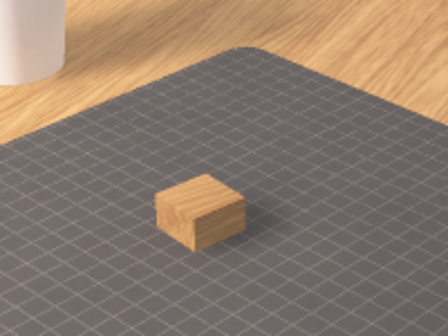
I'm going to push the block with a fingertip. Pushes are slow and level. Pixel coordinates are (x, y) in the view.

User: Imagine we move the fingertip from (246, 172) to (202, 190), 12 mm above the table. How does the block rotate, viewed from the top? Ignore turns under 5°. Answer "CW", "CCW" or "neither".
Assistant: CCW

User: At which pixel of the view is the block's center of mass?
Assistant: (200, 212)

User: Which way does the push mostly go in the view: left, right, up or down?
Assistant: left
